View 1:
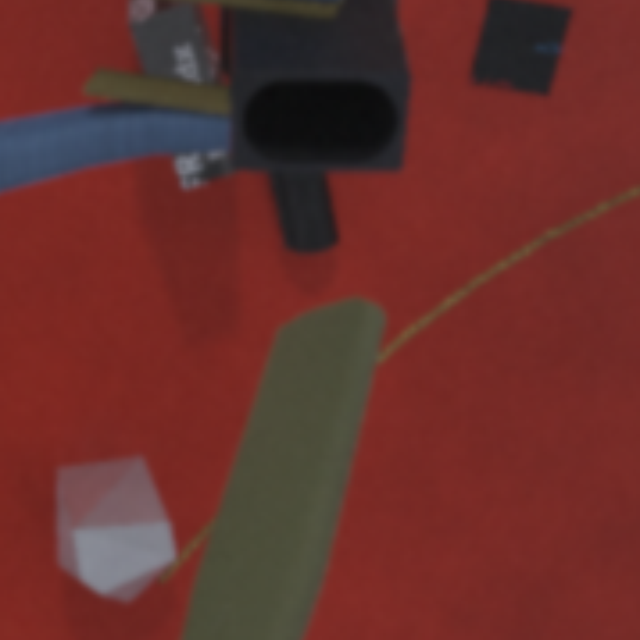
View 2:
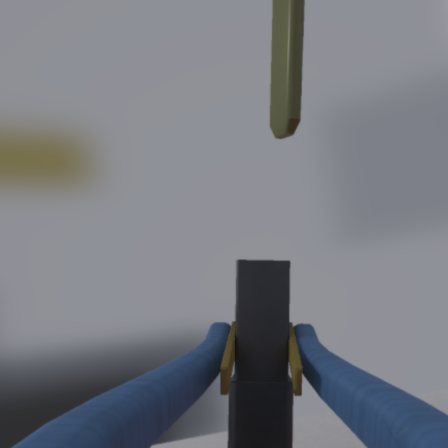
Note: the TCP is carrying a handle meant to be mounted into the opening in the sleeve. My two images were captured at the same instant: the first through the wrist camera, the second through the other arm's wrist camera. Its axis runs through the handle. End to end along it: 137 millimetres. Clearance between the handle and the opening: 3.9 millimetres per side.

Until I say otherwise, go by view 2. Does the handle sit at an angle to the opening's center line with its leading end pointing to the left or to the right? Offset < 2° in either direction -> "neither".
neither
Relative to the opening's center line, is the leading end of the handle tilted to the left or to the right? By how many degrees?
1° left
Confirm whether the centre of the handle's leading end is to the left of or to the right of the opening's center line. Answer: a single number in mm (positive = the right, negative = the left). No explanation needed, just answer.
6.2
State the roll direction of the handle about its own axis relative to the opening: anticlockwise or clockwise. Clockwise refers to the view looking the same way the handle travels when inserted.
anticlockwise
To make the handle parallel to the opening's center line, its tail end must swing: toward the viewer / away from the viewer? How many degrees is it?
12° away
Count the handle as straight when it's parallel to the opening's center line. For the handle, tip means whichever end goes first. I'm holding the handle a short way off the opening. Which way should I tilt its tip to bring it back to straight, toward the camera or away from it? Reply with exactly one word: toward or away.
toward
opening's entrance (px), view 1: [320, 122]
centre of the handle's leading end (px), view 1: [334, 313]
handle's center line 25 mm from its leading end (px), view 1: [303, 421]
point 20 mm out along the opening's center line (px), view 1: [327, 186]
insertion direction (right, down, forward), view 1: [-0.02, -0.71, 0.71]
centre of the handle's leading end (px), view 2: [284, 136]
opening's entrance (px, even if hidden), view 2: [263, 266]
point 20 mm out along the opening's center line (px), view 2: [264, 205]
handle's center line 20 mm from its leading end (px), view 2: [286, 71]
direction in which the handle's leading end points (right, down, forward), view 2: [-0.03, 0.99, 0.17]
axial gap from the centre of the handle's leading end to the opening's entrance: 43.6 mm
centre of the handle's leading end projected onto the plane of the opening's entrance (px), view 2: [282, 266]
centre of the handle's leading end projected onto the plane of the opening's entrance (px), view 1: [318, 161]
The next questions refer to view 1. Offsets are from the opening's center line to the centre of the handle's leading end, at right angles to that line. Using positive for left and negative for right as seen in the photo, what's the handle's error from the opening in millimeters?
+1.0 mm
